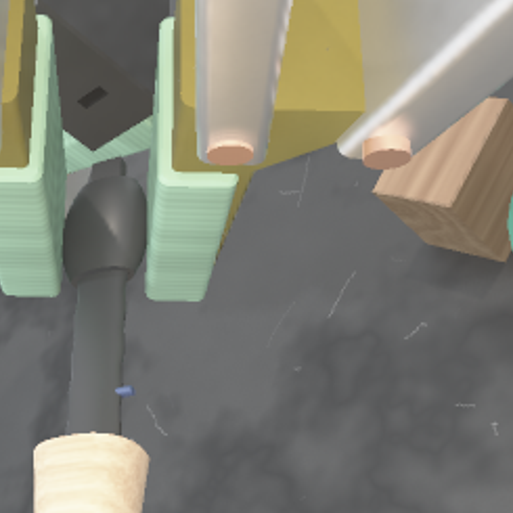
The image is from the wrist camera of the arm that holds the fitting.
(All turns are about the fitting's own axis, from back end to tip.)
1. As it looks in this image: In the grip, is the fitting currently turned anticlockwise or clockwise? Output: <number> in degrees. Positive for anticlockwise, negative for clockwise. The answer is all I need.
25
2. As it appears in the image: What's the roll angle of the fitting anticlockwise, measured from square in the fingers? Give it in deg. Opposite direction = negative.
25
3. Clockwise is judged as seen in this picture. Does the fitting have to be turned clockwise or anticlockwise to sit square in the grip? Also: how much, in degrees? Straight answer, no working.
Clockwise, 25°
